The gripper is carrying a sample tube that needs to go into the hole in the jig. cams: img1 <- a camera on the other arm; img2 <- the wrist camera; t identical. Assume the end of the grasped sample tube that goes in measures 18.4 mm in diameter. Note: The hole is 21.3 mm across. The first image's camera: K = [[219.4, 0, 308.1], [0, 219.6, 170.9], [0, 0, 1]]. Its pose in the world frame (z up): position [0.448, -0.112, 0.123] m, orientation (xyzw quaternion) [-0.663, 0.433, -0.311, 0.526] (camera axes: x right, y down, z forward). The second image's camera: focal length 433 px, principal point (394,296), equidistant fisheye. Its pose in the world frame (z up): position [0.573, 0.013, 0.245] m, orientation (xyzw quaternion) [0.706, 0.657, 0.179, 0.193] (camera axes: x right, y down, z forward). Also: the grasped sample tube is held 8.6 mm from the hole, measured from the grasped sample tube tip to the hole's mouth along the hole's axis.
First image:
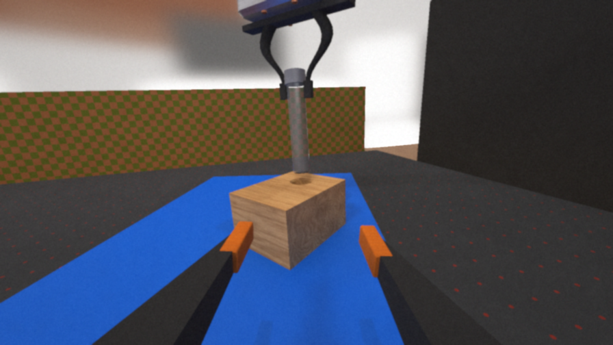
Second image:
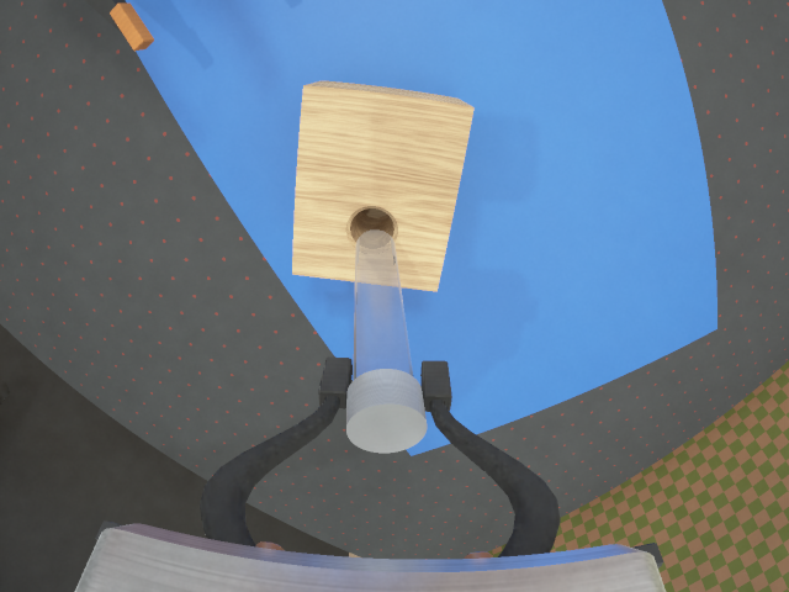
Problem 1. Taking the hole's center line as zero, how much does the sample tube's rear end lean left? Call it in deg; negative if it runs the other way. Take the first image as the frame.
+1.0

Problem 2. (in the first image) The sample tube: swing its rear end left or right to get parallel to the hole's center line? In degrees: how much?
1.0° right

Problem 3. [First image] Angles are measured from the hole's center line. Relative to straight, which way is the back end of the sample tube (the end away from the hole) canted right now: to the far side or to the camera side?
Far side

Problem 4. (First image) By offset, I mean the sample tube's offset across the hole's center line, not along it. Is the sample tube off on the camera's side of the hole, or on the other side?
the other side

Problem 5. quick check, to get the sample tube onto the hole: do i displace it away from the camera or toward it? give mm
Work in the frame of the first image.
toward the camera, 4.8 mm
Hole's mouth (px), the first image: (301,181)
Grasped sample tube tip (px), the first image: (301,172)
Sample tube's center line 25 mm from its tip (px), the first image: (300,149)
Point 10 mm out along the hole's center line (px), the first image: (301,172)
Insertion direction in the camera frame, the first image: [0.04, 0.97, 0.25]
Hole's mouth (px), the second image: (372,230)
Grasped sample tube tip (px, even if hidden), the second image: (375,246)
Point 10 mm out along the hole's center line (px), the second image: (371,238)
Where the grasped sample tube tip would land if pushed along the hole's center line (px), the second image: (376,239)
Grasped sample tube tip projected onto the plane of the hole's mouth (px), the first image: (302,179)

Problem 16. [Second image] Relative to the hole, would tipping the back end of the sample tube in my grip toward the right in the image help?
No

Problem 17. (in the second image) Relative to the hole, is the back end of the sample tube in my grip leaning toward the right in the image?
Yes
